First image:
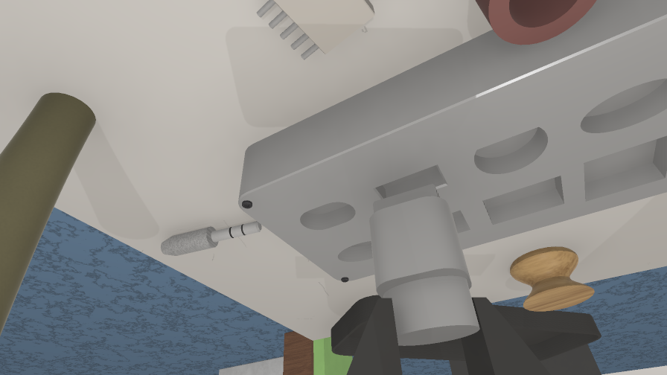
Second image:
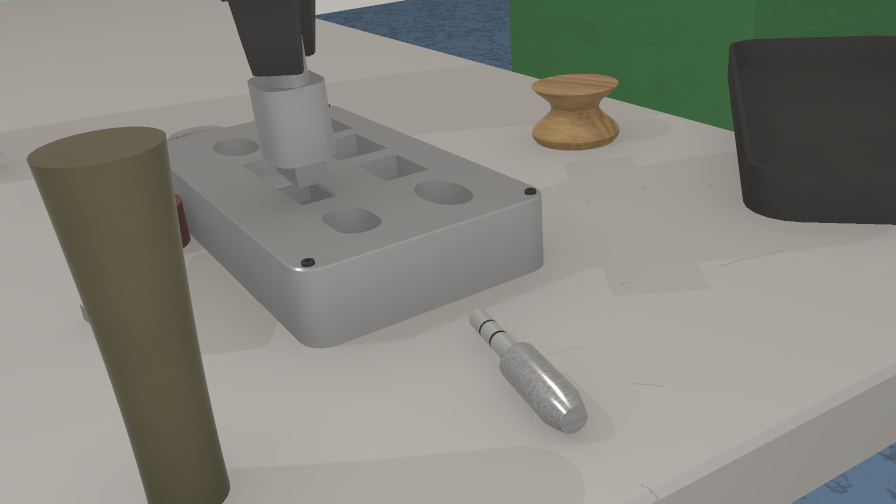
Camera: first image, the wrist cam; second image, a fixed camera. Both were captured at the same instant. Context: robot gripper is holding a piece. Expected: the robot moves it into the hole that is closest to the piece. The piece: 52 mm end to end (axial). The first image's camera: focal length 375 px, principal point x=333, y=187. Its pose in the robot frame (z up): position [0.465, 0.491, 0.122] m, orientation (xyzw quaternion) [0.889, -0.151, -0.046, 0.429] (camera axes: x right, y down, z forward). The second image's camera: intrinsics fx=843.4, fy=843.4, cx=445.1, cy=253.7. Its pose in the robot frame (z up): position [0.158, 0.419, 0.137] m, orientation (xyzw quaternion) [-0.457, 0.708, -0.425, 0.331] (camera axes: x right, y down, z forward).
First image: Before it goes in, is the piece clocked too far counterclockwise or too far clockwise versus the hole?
clockwise
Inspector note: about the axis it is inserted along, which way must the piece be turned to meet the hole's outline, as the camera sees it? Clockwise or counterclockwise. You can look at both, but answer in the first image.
counterclockwise
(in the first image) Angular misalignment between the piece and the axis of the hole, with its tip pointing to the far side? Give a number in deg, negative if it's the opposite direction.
1
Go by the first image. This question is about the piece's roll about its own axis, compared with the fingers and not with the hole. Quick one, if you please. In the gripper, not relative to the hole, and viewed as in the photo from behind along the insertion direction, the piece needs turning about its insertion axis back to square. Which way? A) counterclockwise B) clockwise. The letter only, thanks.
B
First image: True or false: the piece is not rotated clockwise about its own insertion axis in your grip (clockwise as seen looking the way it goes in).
True
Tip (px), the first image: x=407, y=200
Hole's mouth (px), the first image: x=410, y=186
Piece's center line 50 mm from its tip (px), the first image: x=431, y=328
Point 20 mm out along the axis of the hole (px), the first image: x=420, y=228
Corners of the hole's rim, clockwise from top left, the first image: x=375, y=188, x=436, y=166, x=445, y=184, x=387, y=205
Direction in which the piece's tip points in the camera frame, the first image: [-0.02, -0.77, 0.64]
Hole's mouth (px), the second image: x=305, y=190
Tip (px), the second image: x=302, y=176
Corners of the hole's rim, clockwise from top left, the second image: x=276, y=186, x=307, y=178, x=335, y=195, x=303, y=204
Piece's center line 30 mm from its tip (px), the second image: x=288, y=98
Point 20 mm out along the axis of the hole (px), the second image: x=297, y=140
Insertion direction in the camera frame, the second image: [0.08, 0.90, 0.42]
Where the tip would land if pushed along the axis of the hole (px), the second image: x=305, y=193
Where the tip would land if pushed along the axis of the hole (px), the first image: x=404, y=187
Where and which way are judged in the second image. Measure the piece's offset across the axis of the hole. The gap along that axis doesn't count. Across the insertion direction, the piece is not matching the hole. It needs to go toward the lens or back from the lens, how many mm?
Back from the lens, 3 mm.
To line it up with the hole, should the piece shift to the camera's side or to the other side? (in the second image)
the other side
